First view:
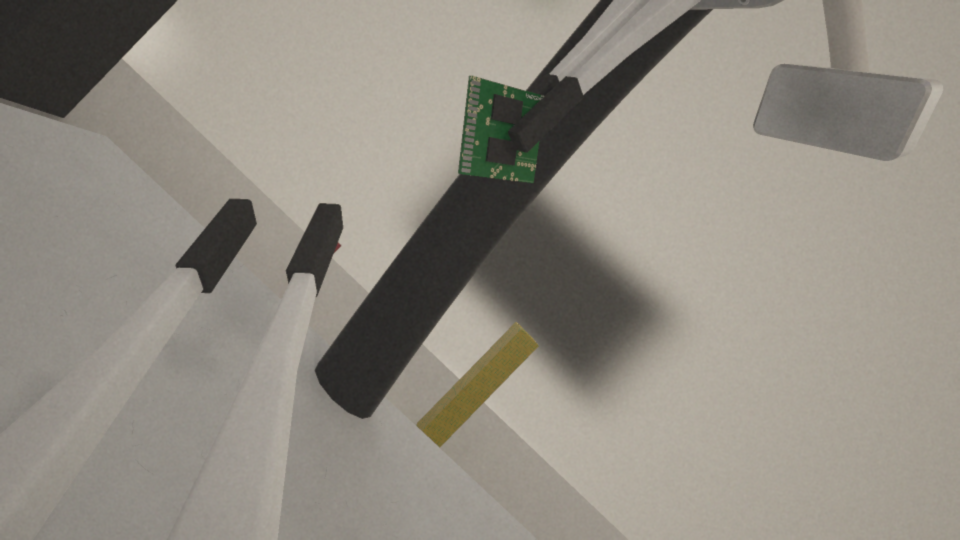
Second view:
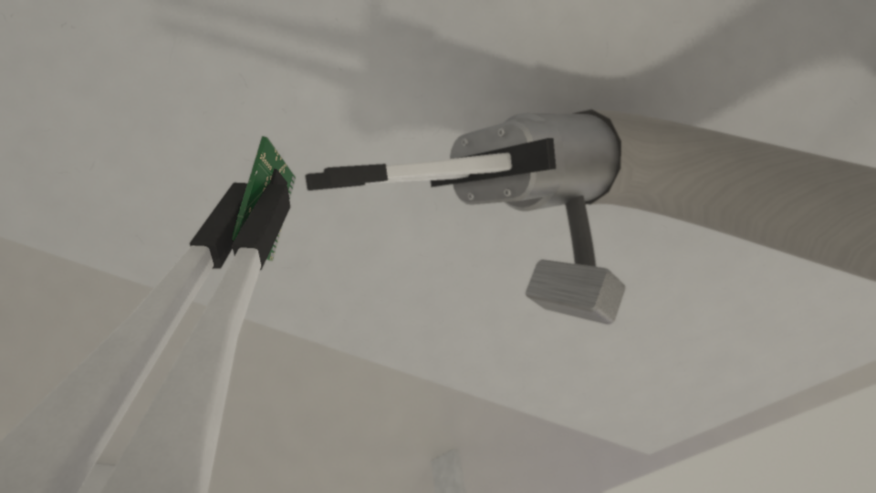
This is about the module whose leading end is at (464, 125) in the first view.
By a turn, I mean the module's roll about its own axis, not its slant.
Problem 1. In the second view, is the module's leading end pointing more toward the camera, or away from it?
Away
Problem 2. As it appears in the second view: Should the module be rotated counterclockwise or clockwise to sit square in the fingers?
Counterclockwise
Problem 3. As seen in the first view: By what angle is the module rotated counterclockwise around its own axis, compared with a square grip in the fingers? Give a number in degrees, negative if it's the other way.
9
